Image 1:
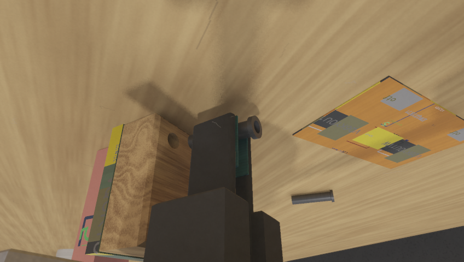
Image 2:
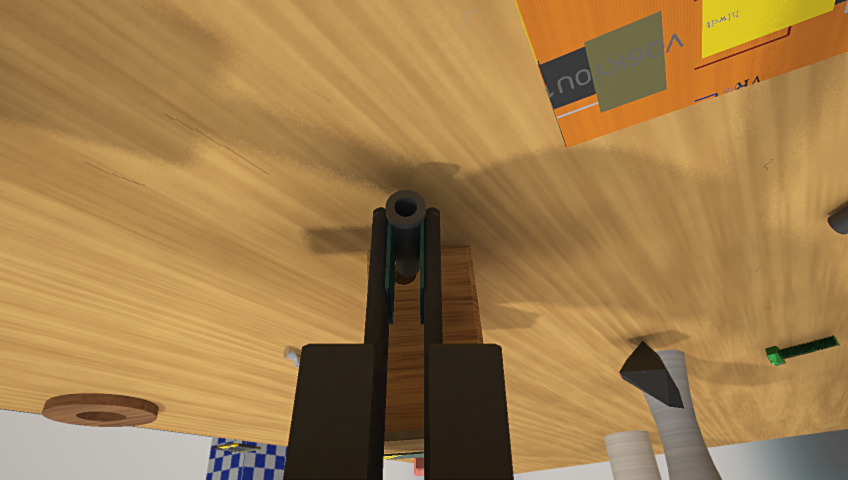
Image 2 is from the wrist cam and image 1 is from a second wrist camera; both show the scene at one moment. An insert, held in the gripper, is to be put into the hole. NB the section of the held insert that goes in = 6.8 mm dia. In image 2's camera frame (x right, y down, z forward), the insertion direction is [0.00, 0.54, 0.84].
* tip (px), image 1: (192, 142)
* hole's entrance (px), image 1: (173, 140)
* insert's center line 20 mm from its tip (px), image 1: (231, 133)
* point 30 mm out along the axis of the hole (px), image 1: (229, 122)
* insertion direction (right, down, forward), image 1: [-0.85, 0.27, 0.45]
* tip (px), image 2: (408, 265)
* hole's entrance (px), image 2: (403, 273)
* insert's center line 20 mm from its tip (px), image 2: (406, 231)
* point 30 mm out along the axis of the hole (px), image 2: (400, 217)
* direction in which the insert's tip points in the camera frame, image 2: [-0.01, 0.48, 0.88]
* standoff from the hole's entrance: 10 mm
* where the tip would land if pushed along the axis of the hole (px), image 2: (409, 282)
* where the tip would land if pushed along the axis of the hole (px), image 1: (175, 147)
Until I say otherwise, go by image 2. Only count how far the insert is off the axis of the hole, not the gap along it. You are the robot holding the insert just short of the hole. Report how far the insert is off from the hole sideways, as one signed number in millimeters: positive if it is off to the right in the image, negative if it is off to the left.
+1 mm
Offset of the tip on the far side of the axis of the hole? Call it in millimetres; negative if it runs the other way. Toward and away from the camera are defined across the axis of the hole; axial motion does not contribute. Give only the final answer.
-3
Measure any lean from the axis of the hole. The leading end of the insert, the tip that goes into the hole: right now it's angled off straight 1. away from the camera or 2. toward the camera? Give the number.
1
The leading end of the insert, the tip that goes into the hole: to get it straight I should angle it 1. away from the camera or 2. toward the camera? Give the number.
2
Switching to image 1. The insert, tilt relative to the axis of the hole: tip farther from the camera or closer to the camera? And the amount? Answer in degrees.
2.1° farther
